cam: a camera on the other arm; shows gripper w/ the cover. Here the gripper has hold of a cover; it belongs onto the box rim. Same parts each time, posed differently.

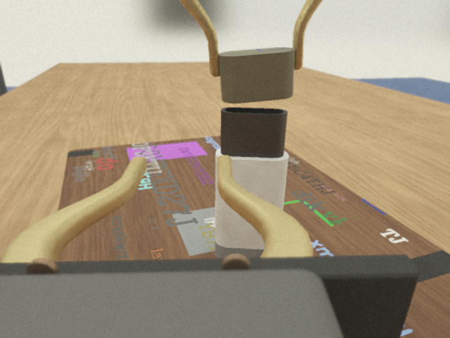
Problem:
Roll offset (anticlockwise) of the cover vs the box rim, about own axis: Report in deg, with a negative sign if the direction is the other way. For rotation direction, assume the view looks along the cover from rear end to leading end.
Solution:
+10

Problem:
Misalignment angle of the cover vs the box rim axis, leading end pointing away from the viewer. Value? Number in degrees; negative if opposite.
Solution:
+5

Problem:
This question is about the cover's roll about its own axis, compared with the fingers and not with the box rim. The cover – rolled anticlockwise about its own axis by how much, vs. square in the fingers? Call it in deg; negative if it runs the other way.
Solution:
0

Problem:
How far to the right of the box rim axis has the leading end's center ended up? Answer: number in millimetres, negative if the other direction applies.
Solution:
+1

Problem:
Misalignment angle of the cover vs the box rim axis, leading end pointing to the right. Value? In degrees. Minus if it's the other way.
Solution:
+4

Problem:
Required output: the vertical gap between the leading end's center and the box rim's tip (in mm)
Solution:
5

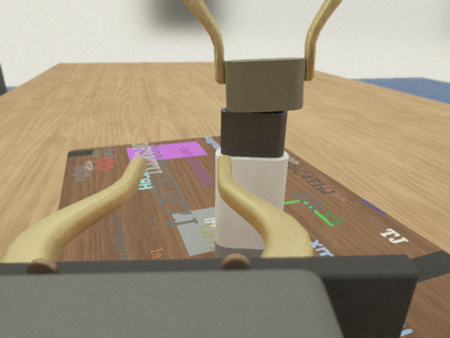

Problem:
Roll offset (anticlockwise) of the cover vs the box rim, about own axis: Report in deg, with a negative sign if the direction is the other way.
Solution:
+7

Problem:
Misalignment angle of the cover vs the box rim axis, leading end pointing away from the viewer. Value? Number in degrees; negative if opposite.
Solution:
-2

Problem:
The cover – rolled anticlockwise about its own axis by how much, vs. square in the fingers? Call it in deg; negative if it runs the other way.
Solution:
+3

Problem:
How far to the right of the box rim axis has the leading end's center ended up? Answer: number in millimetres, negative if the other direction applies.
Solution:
+5

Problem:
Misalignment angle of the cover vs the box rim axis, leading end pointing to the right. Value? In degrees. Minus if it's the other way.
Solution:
+3

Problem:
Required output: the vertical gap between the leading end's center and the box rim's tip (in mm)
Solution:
2

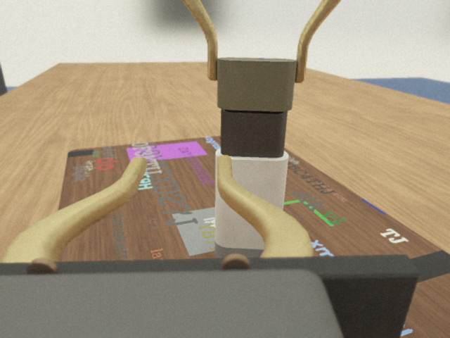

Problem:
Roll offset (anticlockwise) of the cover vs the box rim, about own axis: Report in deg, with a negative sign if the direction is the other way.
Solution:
0

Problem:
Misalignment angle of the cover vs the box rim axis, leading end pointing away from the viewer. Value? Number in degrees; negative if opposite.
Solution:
0

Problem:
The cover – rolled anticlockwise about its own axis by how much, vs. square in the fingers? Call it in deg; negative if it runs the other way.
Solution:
0

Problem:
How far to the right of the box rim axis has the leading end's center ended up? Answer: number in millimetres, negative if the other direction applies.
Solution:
0

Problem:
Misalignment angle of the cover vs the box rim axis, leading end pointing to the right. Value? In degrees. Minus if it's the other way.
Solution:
0

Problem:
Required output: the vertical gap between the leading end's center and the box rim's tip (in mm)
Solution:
2

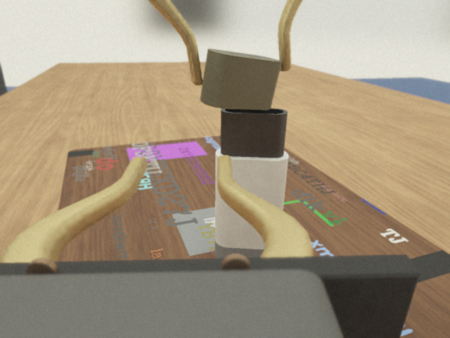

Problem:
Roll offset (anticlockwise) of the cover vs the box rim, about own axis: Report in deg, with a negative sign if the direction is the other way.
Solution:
+34

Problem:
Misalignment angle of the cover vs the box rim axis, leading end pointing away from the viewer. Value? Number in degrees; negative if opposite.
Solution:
0

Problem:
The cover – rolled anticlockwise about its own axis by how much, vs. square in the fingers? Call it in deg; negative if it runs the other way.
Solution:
+15

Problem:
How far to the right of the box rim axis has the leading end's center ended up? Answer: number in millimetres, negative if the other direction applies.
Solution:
-10

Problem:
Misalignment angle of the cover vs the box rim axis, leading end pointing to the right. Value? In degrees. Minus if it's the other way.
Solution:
-9

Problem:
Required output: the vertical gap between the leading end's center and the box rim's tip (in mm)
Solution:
5

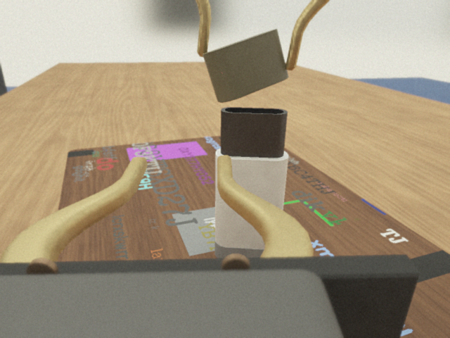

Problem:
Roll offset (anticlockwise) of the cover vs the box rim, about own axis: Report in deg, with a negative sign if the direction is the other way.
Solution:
+26

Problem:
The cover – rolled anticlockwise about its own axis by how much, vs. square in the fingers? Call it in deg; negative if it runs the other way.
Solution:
+26

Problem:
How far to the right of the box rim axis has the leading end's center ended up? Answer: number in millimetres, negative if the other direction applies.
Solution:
-1

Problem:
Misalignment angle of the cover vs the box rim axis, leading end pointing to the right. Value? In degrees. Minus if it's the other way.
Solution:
+19

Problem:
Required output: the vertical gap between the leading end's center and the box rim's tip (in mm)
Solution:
12

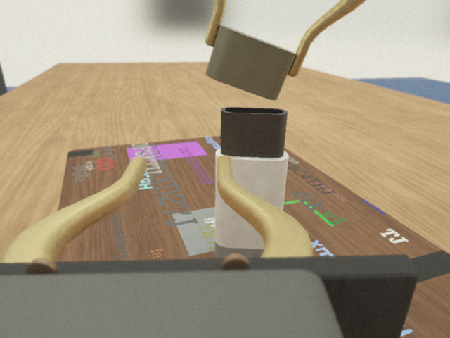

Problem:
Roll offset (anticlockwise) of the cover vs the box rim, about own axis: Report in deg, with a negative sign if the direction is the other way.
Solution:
+1

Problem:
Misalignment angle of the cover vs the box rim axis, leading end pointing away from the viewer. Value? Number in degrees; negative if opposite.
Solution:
+1

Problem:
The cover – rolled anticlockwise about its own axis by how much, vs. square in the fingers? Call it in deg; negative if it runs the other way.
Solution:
0

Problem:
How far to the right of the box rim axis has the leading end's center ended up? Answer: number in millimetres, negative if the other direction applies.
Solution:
-7

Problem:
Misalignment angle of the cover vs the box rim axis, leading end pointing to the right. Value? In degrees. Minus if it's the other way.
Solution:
-18

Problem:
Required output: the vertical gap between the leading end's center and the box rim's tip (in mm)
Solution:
13
